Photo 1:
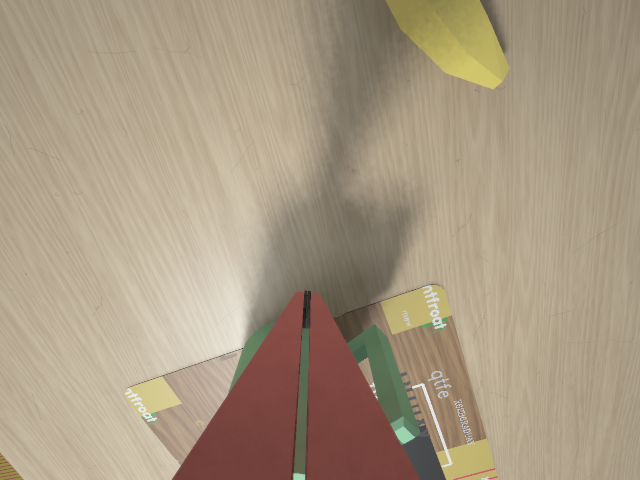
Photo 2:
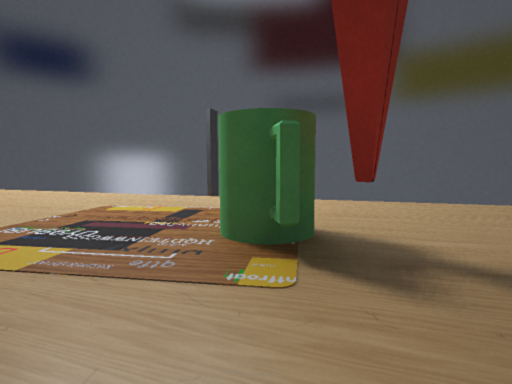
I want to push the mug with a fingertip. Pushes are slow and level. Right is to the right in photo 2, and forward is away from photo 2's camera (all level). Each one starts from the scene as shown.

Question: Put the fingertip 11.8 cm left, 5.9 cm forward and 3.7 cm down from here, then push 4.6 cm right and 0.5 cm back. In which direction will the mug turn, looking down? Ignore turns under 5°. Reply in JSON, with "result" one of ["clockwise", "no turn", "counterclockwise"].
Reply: {"result": "clockwise"}

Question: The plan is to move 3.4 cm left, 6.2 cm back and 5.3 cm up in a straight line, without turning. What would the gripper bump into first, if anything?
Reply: Nothing

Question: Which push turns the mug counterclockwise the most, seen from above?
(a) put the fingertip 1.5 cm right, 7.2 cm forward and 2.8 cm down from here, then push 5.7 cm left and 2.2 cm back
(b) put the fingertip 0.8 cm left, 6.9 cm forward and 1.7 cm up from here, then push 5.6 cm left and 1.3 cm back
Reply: (b)

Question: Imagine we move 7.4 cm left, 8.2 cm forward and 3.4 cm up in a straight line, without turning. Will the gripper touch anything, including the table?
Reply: Yes

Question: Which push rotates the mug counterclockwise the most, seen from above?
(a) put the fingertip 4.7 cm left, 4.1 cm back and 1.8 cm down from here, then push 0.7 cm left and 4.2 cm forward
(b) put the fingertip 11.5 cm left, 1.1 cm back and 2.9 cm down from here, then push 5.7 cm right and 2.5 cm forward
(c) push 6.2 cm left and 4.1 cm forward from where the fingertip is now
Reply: (b)
